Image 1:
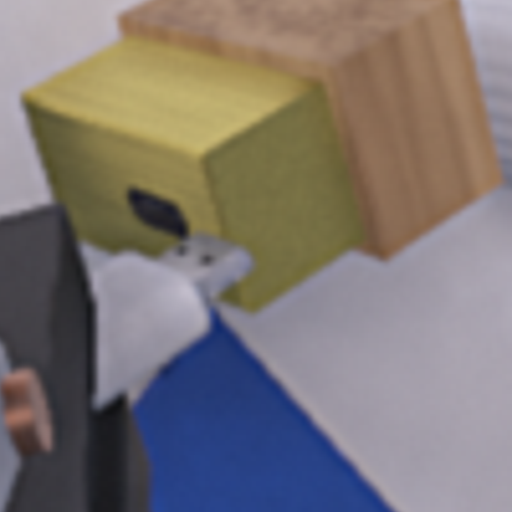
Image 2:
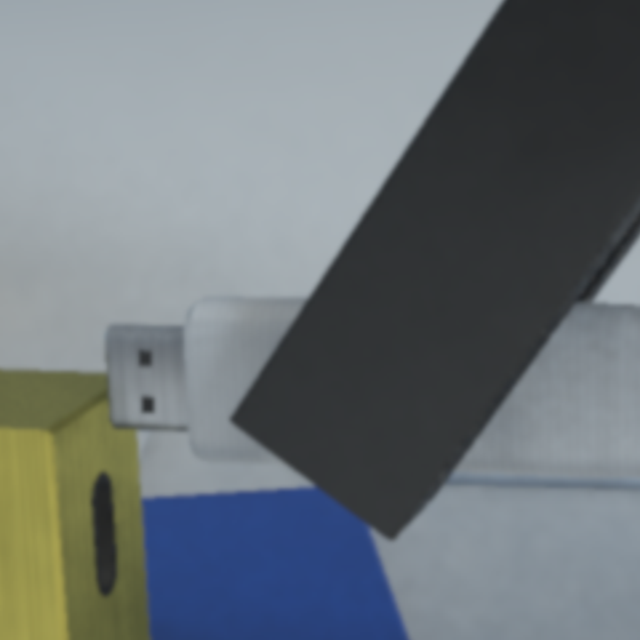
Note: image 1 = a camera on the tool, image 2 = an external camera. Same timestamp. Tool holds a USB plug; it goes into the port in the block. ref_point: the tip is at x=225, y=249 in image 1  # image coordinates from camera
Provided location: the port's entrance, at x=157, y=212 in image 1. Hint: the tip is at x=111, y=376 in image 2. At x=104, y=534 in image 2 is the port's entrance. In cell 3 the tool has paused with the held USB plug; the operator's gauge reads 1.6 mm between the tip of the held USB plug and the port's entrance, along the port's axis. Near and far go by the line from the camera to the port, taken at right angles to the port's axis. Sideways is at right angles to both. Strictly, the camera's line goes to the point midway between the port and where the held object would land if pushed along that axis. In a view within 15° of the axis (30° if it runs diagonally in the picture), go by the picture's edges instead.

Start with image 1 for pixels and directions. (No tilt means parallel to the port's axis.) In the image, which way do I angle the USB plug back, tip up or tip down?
Tip down

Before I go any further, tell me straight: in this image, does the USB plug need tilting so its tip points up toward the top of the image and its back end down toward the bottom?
No

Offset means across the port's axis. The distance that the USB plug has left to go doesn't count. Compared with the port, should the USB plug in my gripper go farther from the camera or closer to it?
It should go farther from the camera.

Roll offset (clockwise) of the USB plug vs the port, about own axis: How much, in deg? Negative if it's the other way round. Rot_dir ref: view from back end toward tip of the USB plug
0

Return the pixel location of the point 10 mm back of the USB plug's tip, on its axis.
x=140, y=306

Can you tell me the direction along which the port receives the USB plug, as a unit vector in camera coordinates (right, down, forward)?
[0.77, -0.39, 0.50]

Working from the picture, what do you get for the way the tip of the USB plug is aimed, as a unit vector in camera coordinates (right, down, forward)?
[0.76, -0.43, 0.49]

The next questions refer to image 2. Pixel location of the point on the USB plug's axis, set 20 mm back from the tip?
x=363, y=383

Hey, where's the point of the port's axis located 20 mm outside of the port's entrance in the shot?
x=347, y=549

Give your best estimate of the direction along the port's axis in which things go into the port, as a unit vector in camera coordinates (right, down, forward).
[-0.91, -0.06, 0.42]

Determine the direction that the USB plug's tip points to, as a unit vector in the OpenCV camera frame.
[-0.92, -0.06, 0.38]

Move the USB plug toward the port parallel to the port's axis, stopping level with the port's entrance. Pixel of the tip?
x=92, y=375

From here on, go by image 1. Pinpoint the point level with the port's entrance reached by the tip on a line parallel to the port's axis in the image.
x=239, y=240
